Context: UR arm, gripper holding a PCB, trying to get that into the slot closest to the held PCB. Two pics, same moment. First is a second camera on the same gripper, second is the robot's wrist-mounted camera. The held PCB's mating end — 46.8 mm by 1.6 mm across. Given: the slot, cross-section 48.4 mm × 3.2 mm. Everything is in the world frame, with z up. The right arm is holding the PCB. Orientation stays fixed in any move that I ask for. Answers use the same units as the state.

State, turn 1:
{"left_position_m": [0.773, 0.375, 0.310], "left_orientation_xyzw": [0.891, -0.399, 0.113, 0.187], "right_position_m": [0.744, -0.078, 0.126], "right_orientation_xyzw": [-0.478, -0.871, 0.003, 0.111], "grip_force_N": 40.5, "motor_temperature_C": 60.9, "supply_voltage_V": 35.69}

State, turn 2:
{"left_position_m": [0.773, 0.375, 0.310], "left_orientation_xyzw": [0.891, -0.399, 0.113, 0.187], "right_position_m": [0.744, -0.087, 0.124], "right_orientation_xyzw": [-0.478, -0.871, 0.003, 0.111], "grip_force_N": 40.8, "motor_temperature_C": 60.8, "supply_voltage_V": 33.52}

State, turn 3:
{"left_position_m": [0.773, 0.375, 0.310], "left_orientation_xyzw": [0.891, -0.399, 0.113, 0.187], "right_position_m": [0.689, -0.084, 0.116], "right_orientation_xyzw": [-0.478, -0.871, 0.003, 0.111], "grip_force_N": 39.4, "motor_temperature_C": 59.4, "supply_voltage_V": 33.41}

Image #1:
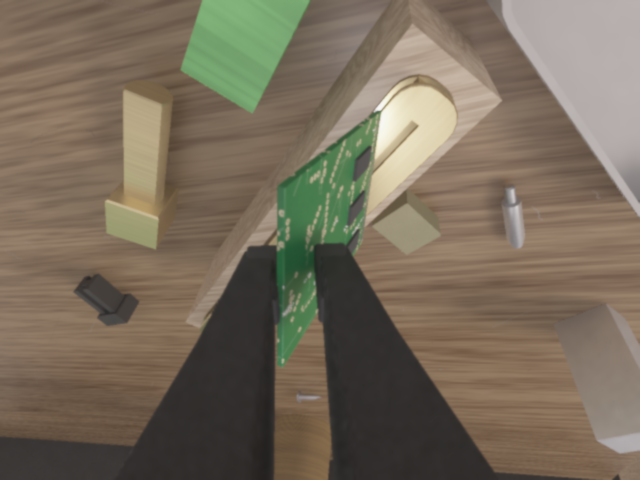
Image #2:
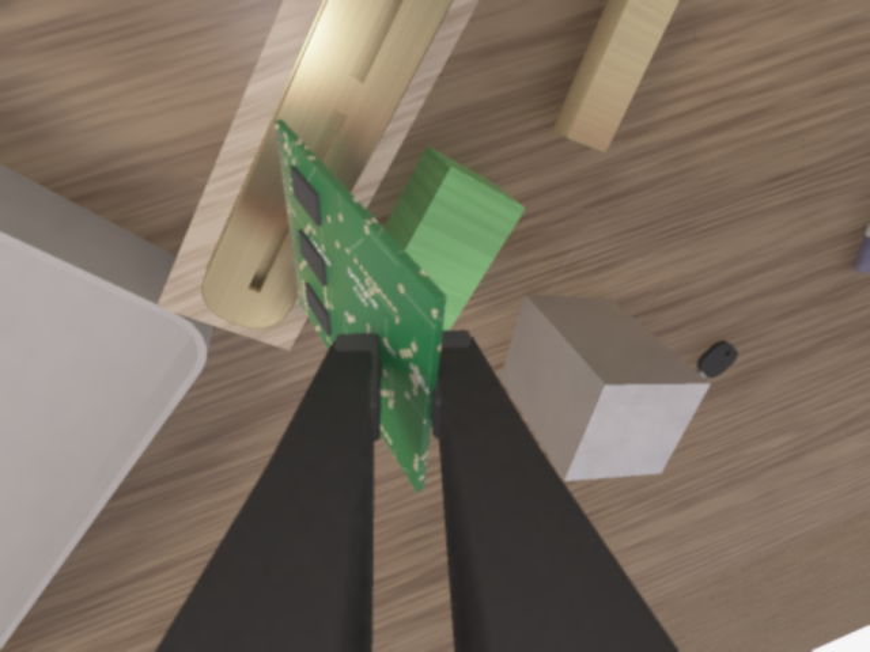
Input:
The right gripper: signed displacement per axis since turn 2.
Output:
[-0.055, 0.003, -0.008]
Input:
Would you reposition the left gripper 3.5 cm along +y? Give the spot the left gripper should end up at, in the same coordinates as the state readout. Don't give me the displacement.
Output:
[0.773, 0.410, 0.310]
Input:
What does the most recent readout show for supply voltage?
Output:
33.41 V
